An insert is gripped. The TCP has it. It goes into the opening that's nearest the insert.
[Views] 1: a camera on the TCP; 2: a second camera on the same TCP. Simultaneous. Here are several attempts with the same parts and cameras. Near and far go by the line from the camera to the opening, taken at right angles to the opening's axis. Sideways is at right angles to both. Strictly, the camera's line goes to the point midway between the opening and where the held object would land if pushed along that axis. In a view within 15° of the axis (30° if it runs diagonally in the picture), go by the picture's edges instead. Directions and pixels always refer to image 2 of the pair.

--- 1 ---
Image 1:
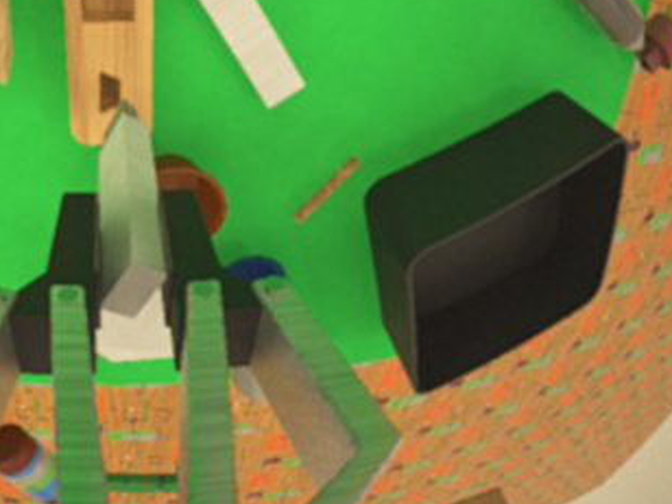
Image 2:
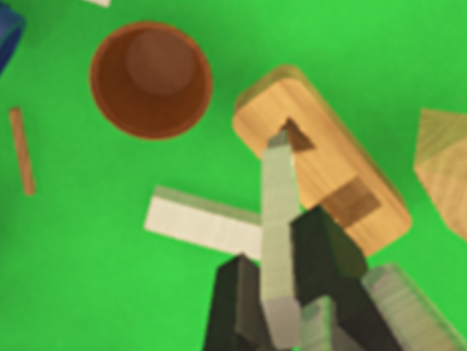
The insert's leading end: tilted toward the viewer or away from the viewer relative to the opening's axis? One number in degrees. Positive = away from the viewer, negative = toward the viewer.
0

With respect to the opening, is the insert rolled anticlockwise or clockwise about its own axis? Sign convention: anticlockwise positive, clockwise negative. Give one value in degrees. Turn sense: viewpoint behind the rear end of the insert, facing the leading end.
-28

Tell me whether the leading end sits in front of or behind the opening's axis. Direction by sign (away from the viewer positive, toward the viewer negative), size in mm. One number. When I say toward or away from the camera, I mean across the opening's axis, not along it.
-1.8

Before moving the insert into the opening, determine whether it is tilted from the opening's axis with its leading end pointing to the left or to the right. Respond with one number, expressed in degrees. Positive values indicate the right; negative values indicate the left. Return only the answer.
0

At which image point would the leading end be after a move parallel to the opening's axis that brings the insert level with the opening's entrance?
(278, 135)

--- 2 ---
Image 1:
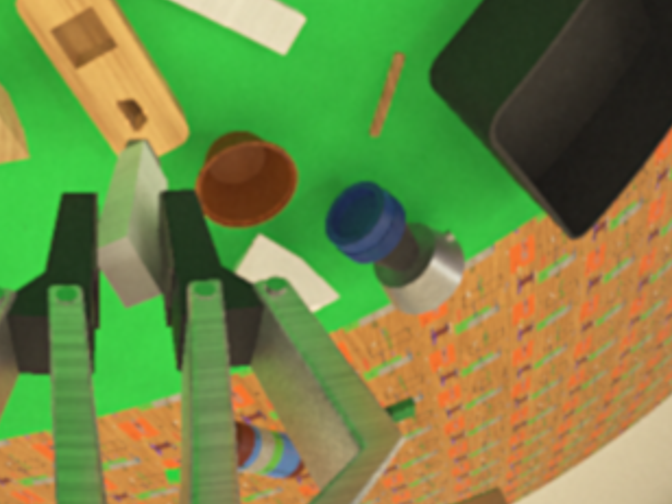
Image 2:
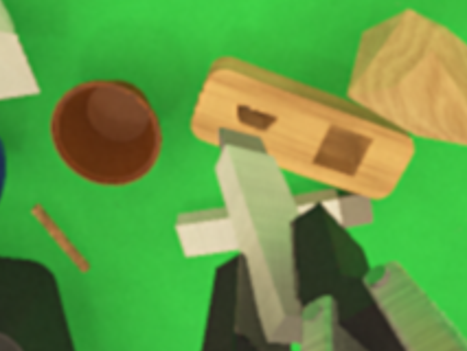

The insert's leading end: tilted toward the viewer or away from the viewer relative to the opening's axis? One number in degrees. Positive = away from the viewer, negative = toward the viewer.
-5

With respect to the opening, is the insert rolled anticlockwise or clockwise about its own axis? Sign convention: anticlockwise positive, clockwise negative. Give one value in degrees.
-1

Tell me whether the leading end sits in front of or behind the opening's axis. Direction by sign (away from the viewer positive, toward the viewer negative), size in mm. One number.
-1.7

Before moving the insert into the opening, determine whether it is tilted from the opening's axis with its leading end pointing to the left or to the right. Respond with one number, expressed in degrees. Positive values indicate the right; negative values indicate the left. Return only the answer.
-14

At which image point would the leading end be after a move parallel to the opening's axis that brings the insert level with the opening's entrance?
(239, 114)

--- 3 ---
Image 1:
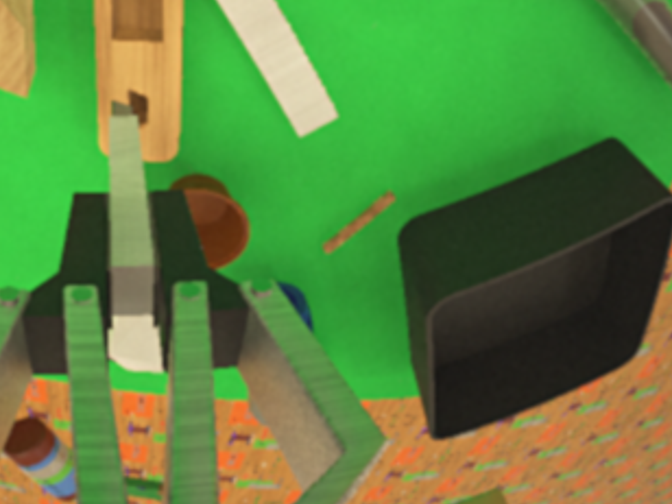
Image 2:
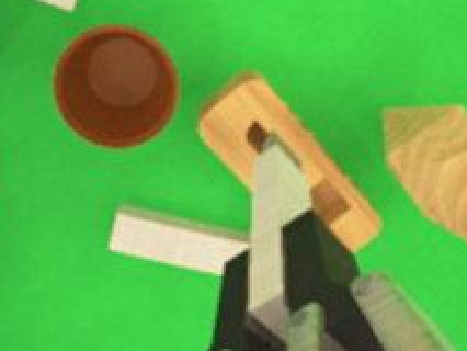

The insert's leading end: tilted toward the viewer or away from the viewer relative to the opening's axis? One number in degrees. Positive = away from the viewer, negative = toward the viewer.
-3

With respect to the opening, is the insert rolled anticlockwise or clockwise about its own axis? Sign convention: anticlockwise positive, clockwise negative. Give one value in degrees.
0

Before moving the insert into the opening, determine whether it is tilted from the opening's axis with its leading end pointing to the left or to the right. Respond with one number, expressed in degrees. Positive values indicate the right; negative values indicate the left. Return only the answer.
9

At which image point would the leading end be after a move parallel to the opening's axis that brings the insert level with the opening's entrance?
(275, 139)

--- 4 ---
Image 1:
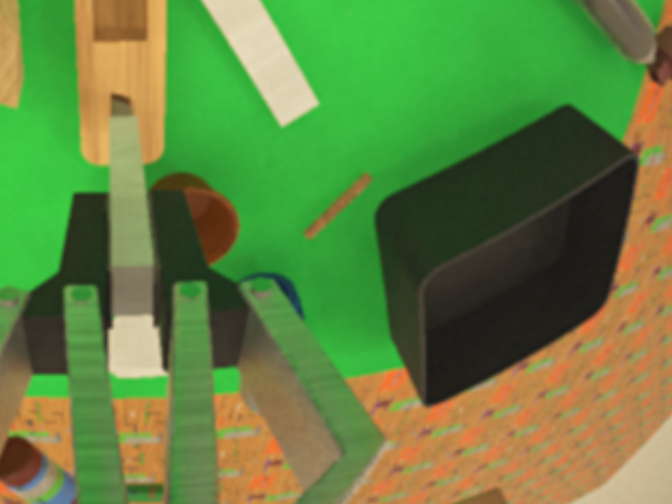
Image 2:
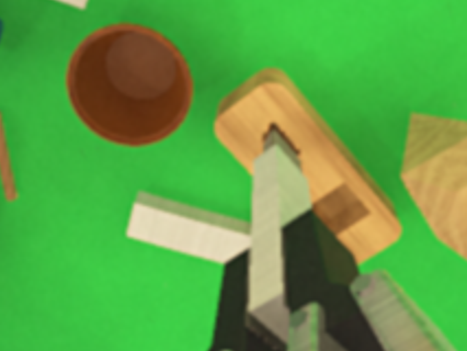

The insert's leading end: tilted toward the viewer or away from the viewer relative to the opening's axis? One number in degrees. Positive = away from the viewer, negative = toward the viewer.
0

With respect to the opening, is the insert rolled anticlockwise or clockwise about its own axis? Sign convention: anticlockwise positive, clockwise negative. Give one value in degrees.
0

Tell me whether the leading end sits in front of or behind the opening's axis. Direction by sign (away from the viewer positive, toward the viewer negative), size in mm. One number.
0.0

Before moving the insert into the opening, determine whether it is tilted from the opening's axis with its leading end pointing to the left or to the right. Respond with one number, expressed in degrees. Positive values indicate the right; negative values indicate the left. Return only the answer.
0

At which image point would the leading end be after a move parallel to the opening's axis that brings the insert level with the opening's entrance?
(279, 144)

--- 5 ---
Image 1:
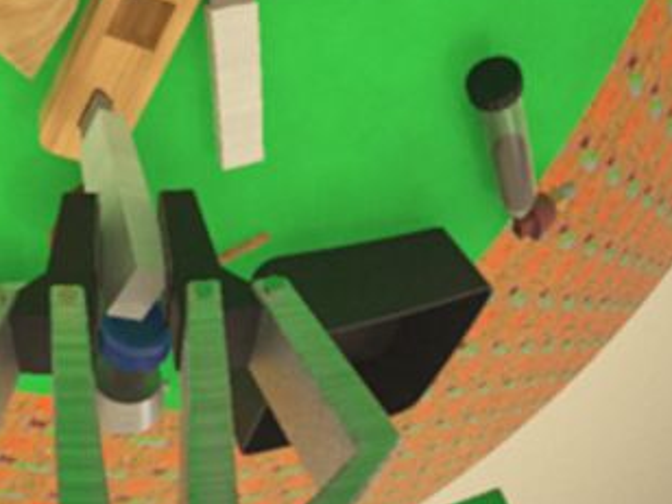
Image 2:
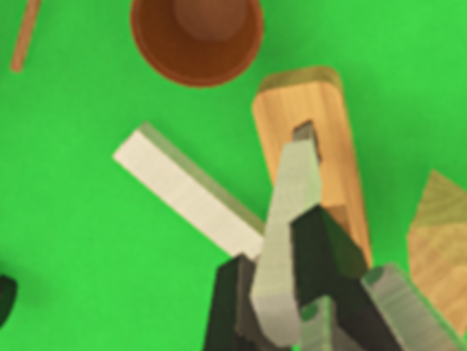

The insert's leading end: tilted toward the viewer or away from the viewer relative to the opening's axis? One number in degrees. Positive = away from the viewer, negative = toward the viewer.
0

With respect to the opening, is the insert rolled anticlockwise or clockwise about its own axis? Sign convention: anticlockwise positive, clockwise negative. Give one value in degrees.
0

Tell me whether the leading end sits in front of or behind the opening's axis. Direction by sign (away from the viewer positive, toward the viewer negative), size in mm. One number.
0.0

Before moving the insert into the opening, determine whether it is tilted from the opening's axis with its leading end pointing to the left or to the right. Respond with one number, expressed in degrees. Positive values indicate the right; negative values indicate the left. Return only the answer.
0

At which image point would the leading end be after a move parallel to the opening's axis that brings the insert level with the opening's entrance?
(306, 143)
